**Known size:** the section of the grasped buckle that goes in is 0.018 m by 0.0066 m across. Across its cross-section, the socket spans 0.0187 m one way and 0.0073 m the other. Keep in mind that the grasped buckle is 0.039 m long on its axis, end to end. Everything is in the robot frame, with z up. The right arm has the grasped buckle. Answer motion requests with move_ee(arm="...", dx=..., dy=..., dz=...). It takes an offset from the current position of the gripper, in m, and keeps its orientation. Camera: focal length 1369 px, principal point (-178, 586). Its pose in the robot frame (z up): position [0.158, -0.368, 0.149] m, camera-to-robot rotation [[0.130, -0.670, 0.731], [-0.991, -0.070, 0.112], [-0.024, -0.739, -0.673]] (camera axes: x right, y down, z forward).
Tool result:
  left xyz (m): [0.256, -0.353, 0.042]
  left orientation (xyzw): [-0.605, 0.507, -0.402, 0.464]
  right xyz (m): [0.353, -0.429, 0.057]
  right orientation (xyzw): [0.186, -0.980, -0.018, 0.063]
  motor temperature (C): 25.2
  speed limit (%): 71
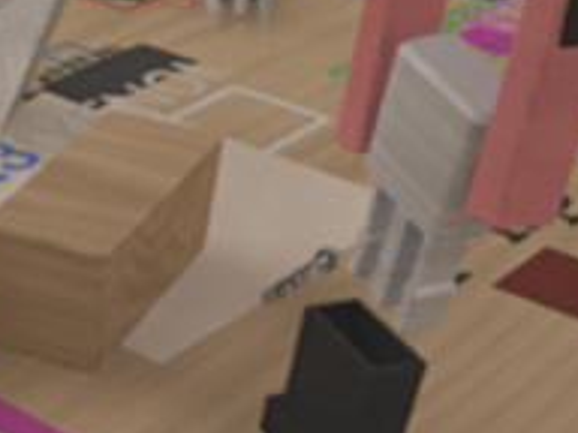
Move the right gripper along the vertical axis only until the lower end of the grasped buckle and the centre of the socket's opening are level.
move_ee(arm="right", dx=0.000, dy=0.000, dz=-0.008)
